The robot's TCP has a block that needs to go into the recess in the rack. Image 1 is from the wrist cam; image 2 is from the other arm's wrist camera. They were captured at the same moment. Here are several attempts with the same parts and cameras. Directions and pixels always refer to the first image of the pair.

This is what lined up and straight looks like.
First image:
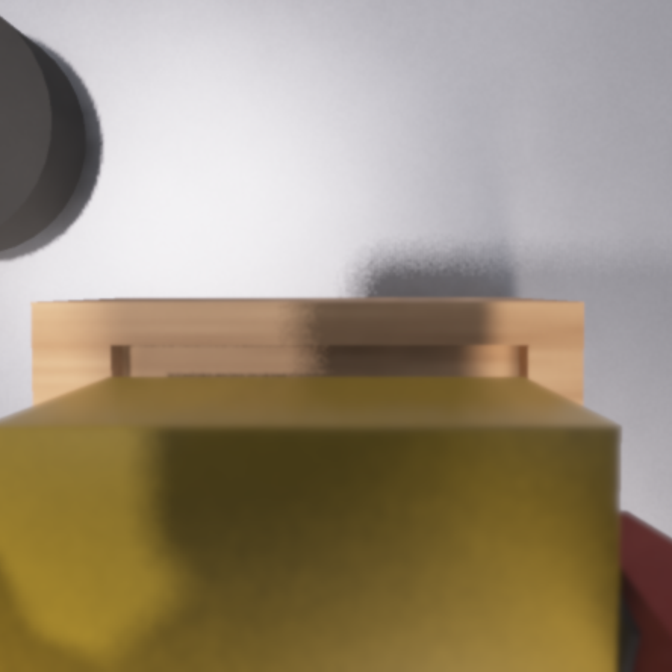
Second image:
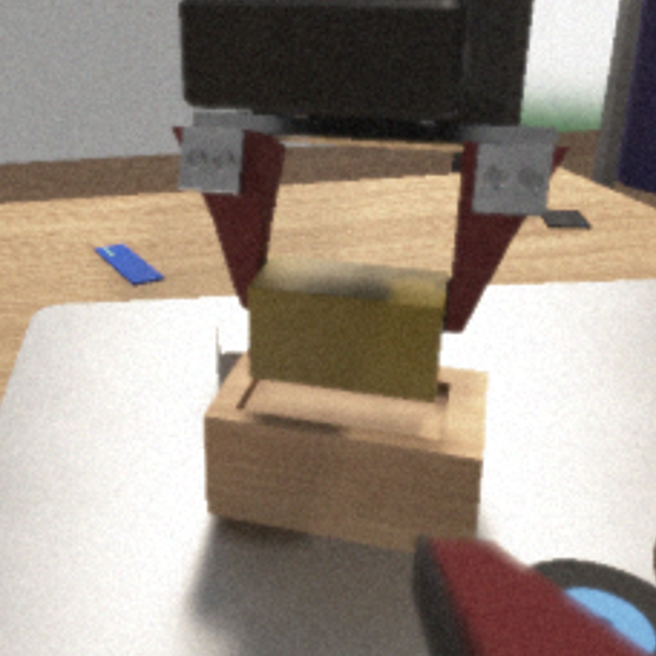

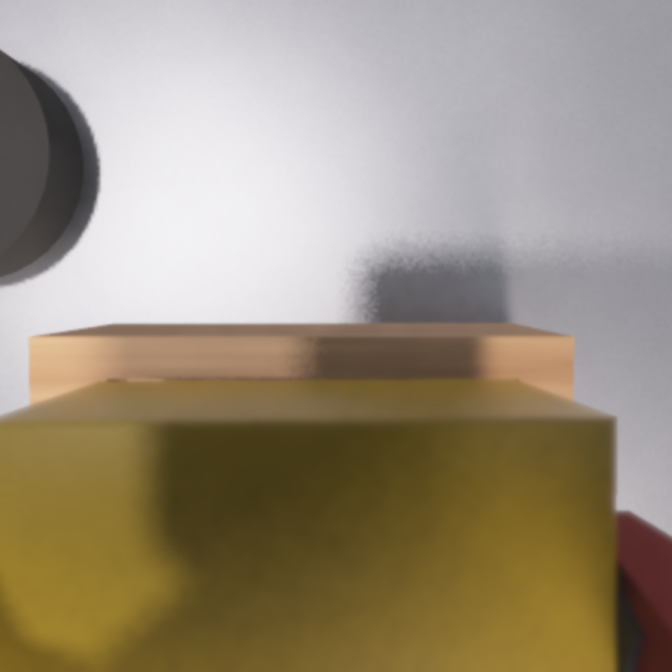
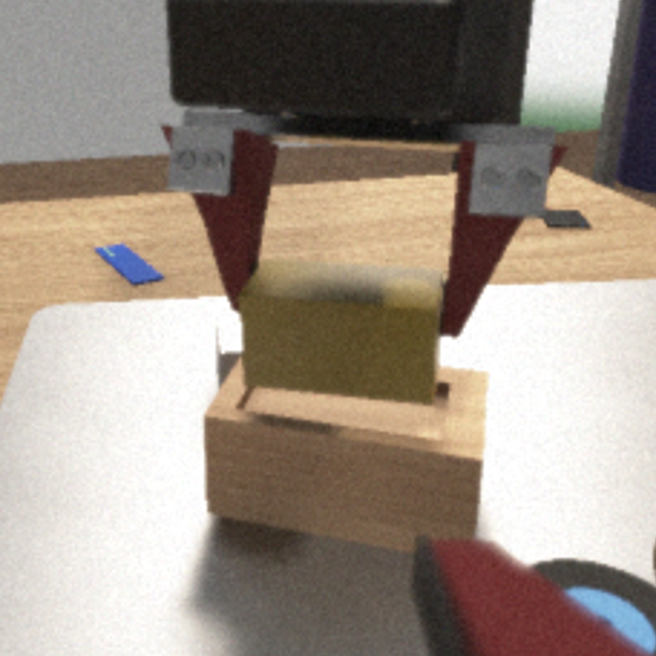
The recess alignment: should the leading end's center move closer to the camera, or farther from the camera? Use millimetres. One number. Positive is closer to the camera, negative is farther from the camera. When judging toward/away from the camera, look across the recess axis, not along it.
-4.4
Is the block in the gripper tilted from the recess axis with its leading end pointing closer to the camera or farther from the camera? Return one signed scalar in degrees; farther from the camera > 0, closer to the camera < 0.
2
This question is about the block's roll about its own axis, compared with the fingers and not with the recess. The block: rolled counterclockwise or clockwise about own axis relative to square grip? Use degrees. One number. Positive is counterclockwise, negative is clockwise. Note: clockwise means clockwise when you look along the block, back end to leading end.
0
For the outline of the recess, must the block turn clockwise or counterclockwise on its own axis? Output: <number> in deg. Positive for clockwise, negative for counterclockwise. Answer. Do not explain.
0
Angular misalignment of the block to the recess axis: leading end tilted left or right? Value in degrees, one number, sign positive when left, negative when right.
2
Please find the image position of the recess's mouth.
(313, 494)
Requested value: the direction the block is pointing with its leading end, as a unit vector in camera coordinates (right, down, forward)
[-0.04, 0.00, 1.00]

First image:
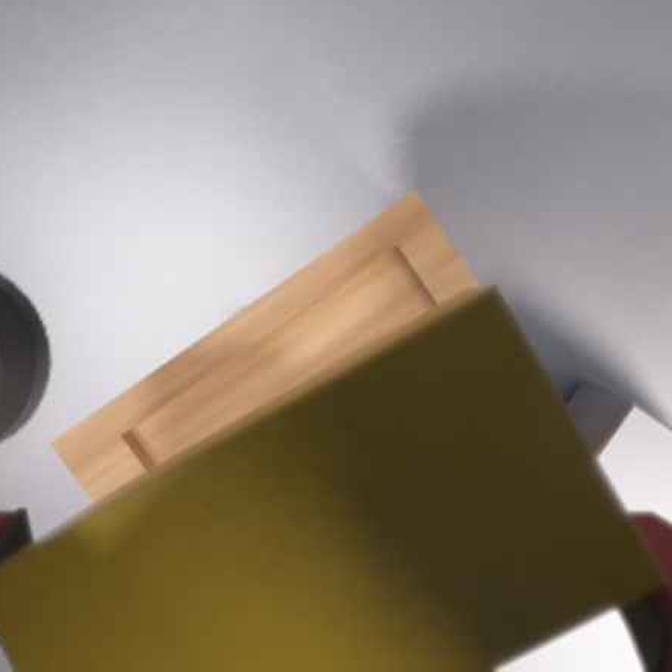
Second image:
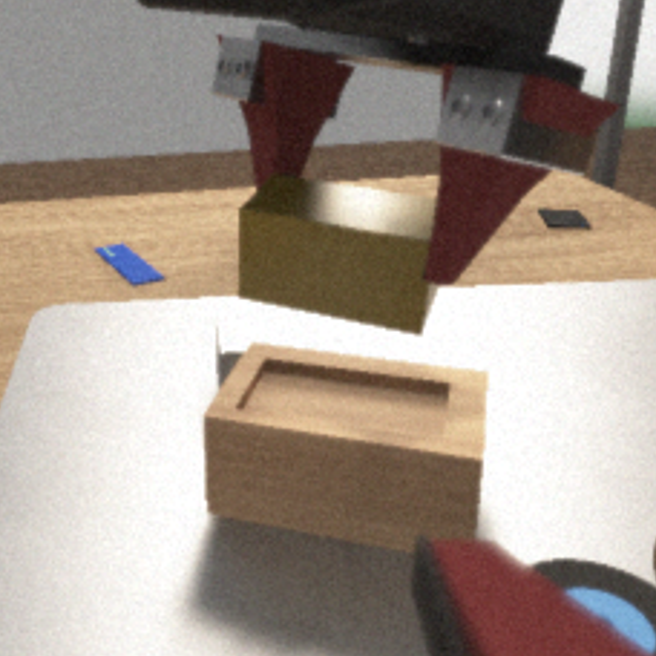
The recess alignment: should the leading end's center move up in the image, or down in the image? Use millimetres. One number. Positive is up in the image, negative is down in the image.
0.5
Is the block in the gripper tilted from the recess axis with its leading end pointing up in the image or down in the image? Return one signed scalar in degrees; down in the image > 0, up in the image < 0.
4
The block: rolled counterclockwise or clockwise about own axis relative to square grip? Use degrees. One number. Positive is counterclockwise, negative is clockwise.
30
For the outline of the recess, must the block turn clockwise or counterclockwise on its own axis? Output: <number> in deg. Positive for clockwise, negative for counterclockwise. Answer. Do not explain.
-4
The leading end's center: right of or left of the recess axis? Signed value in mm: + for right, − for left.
4.4
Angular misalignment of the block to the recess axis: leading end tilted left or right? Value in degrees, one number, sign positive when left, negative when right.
-6
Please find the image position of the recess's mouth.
(312, 418)
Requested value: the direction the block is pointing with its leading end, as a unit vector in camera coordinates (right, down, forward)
[0.10, -0.02, 0.99]

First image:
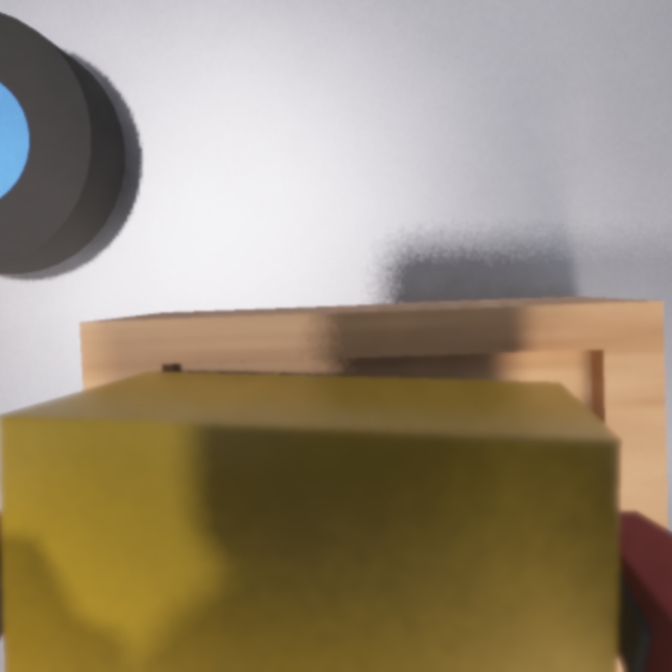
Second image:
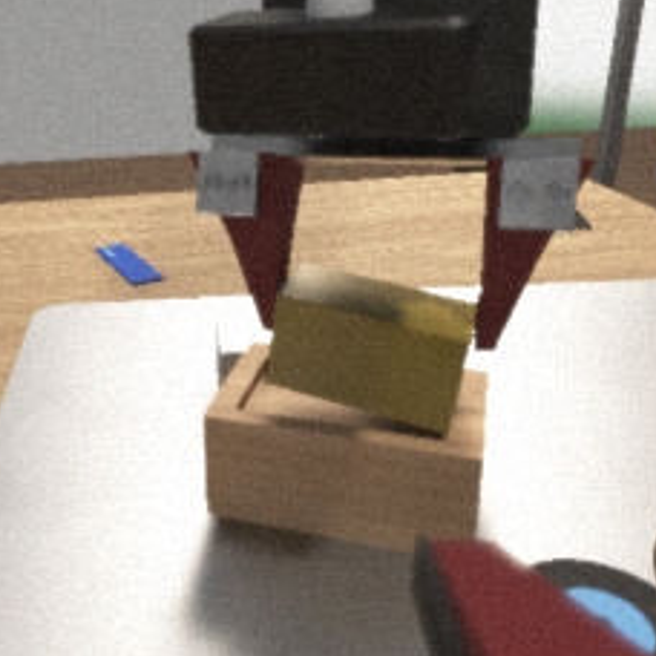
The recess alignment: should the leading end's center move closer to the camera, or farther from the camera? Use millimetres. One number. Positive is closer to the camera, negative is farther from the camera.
-0.9
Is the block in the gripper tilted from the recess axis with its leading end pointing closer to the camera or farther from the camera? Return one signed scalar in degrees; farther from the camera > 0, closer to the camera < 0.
-1
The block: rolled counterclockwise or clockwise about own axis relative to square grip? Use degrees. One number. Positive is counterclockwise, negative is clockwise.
0
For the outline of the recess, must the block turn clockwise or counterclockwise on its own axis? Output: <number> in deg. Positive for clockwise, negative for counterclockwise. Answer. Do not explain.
-2
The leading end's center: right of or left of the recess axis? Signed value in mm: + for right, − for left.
-5.2
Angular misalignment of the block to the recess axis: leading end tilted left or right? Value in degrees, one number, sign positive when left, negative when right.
-7
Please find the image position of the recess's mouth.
(383, 480)
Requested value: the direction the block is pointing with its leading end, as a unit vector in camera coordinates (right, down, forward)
[0.17, -0.04, 0.98]

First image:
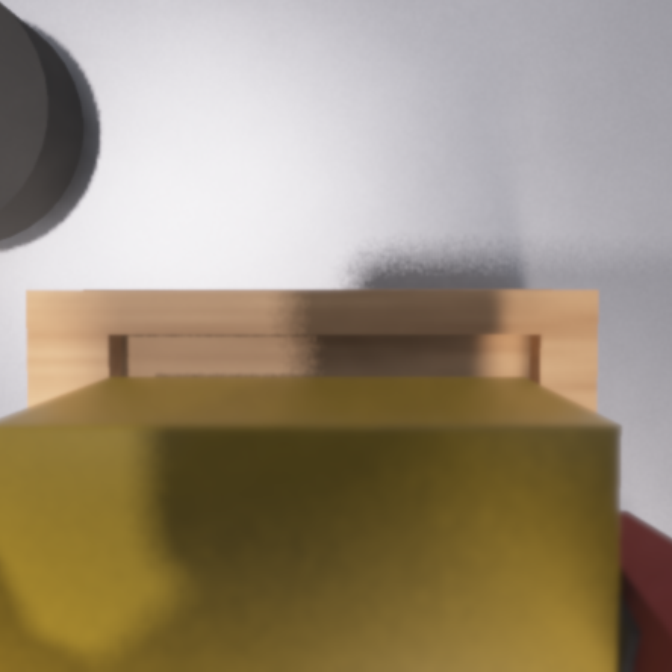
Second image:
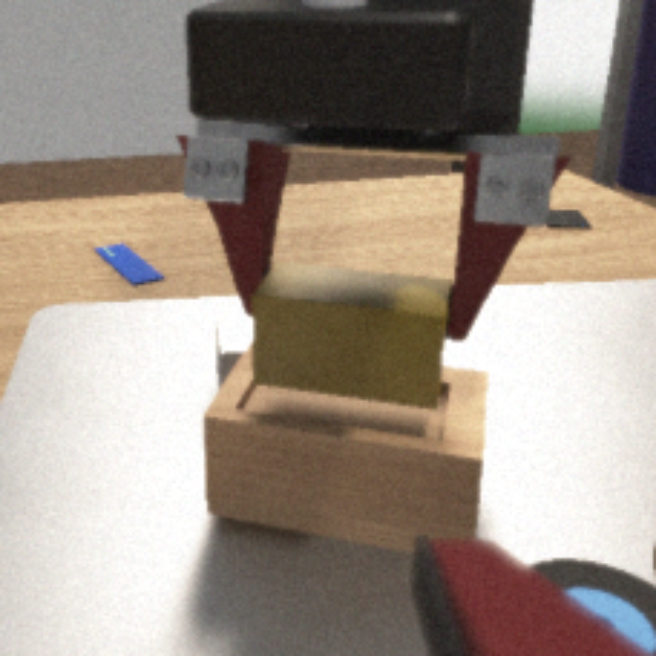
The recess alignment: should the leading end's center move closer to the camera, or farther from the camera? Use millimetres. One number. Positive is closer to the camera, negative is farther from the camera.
1.7
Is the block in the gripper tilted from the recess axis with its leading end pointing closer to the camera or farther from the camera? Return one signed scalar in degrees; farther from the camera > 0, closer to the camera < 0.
0
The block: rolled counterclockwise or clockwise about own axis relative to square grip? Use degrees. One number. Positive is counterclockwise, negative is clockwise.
0
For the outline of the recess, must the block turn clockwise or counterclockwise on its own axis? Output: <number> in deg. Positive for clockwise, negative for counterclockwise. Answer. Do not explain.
0
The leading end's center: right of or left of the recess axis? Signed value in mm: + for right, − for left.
-0.5
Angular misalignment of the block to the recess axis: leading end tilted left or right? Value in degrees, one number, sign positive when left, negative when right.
0
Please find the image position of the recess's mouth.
(324, 456)
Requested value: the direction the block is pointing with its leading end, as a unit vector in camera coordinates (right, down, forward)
[0.00, -0.03, 1.00]
